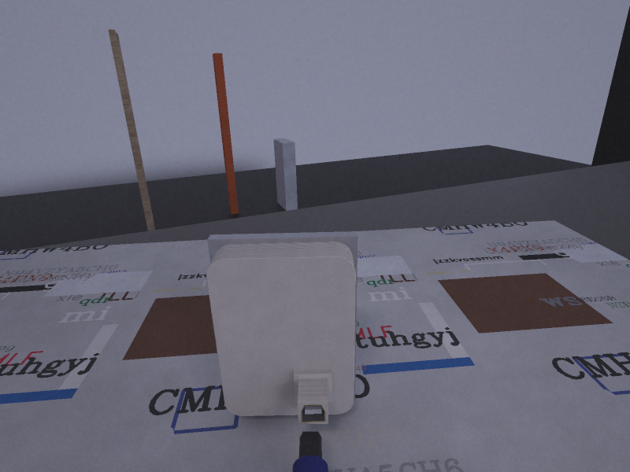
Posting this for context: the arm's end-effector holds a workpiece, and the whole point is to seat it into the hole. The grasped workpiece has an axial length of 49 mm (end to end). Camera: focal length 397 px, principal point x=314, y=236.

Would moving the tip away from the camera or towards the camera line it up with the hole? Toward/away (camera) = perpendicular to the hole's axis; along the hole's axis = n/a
Towards
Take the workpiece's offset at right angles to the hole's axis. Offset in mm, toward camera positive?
-4.9 mm
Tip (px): x=310, y=438
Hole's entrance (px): x=313, y=413
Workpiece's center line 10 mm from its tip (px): x=310, y=463
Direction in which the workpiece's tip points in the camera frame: [0.00, -0.37, 0.93]
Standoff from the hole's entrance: 6.9 mm
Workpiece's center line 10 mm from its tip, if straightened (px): x=310, y=463
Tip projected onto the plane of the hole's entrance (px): x=310, y=423
